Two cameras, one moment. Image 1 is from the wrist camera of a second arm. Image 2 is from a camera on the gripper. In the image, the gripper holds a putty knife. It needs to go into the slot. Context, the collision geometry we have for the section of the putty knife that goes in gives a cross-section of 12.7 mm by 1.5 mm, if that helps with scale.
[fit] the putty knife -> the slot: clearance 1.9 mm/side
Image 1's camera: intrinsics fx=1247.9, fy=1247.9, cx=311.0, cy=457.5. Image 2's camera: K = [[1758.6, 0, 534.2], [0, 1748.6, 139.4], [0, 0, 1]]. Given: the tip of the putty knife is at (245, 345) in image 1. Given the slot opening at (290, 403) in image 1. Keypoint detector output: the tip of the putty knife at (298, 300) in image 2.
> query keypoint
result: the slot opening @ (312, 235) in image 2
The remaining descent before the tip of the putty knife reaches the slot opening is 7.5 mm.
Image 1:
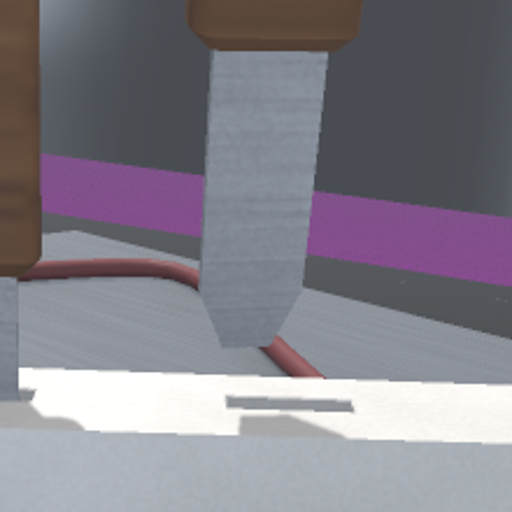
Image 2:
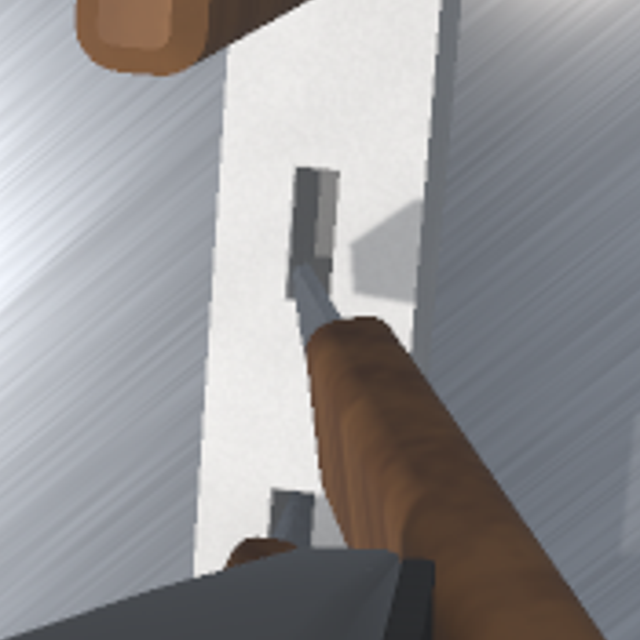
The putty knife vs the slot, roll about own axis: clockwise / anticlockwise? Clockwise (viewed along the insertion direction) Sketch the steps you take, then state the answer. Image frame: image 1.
Across its tip, its midline runs from (222, 346) to (269, 344)
Matched to the slot, that would run from (221, 344) to (269, 346)
So it's rolled about 11° anticlockwise
So: Anticlockwise

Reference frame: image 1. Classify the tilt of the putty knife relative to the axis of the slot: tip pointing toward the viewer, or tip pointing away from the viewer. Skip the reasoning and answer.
Away

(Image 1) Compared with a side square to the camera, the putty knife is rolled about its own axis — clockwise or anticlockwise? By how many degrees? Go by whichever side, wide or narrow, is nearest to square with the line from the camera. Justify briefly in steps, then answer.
Across its tip, its midline runs from (222, 346) to (269, 344)
Square to the camera, that would run from (221, 343) to (269, 347)
So it's rolled about 15° anticlockwise
So: Anticlockwise, 15°

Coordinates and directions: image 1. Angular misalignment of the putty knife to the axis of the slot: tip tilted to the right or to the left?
Left

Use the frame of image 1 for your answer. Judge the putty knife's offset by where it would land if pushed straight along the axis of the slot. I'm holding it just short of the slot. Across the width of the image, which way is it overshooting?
To the left.

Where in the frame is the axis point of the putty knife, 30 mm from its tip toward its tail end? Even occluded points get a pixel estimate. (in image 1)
(264, 118)

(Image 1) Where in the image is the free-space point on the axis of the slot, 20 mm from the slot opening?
(300, 249)

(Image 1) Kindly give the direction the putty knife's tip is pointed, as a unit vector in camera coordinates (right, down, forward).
[-0.10, 0.79, 0.60]

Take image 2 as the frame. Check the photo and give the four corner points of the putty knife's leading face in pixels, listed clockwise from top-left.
(292, 275), (299, 274), (305, 324), (298, 325)

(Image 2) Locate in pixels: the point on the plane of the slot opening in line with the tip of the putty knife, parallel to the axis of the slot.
(308, 284)

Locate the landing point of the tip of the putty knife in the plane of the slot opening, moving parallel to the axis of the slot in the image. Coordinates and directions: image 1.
(242, 401)
